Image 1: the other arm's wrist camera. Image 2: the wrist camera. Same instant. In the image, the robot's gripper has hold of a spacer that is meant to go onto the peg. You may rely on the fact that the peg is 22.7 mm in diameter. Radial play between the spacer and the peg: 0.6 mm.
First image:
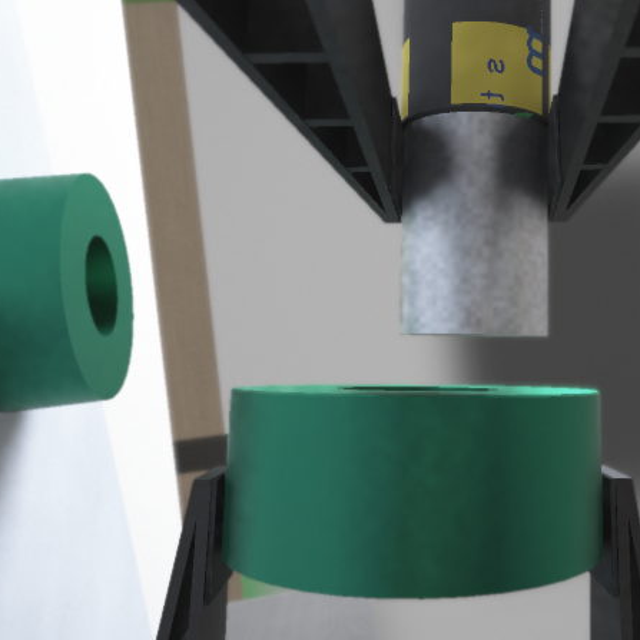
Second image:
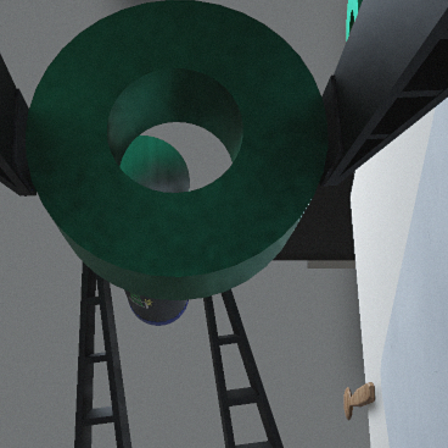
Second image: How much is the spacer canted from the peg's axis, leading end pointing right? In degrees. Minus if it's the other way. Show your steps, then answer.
Leading end at (176, 174)
20 mm back along its center line: (174, 132)
If it were straight, that would be at (174, 130)
The difference has a component of 0.4 px left
At about 5.6 px/mm, that's 0.4 / 5.6 = 0.1 mm
Its tail end leans asin(0.1 / 20) = 0° that way
Final answer: 0
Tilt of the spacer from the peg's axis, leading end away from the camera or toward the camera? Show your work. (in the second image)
If it were straight, the spacer would be seen about 23° from end-on
It's seen about 22° from end-on
Its tail end leans 23 - 22 = 1° toward the camera, so its leading end points away from the camera
Final answer: away
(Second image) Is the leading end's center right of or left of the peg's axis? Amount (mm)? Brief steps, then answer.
Leading end at (176, 174), peg at (138, 181)
Gap along the axis ≈ 8.1 mm
Pushed straight on, it lands at (176, 188)
Its miss has a component of 36.8 px right
Scale that way ≈ 4.51 px/mm
Offset = 36.8 / 4.51 = 8.2 mm
Final answer: right, 8.2 mm
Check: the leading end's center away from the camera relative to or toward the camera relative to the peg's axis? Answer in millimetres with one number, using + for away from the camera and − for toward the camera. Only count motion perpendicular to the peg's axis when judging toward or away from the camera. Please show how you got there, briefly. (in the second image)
The second image: leading end at (176, 174), peg at (138, 181)
The first image: leading end at (418, 388), peg at (473, 335)
Let g be the gap along the axis, d the offset away from the second image's camera, and s the offset to the right in the second image
s ≈ 8.2 mm
In the second image it looks 0.0 mm out along the axis: 0.39 g + 0.92 d - 0.07 s = 0.0
In the first image it looks 8.0 mm out along the axis: 1.0 g + 0.02 d = 8.0
Solving: g = 8.1 mm, d = -2.8 mm
Final answer: -2.8
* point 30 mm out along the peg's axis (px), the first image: (470, 538)
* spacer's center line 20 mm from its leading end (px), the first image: (415, 529)
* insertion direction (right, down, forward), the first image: [0.01, -0.99, 0.13]
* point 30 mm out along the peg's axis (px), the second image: (127, 115)
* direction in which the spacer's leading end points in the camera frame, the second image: [0.06, 0.29, 0.95]
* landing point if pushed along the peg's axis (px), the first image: (419, 333)
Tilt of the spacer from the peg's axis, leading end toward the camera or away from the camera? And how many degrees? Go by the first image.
away, 2°
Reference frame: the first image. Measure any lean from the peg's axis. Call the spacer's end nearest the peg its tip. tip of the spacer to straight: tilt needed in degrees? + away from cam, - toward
-2°
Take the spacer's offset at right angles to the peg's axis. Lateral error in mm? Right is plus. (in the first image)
-8.2 mm
